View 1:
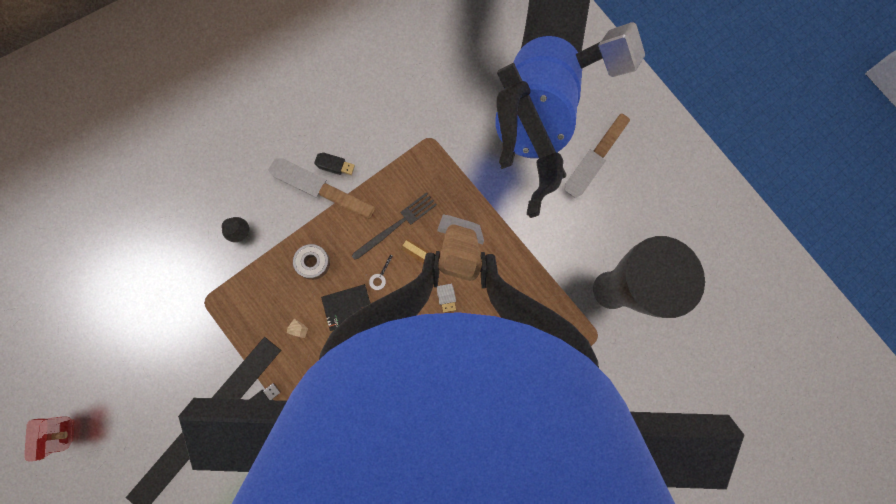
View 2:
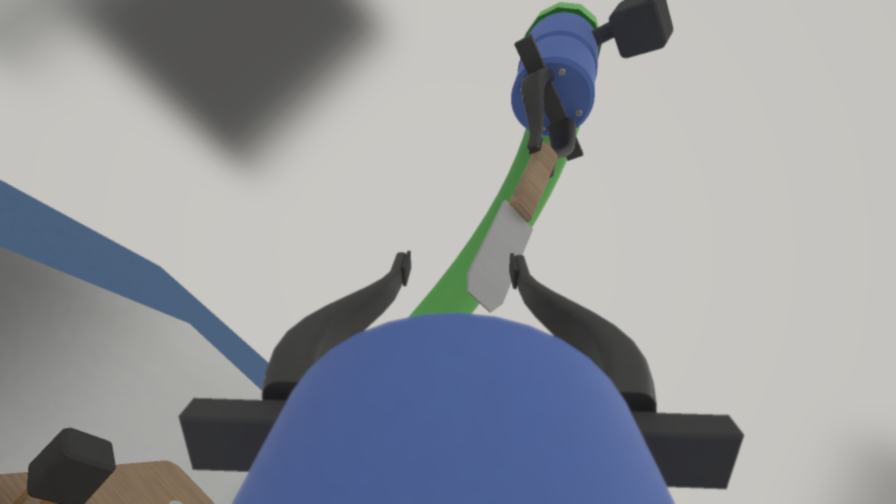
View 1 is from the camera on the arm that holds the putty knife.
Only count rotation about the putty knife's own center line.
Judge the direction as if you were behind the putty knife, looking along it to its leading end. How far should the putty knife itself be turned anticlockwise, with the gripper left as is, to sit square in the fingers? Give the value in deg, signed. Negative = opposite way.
+15

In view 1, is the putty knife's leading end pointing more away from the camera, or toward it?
away
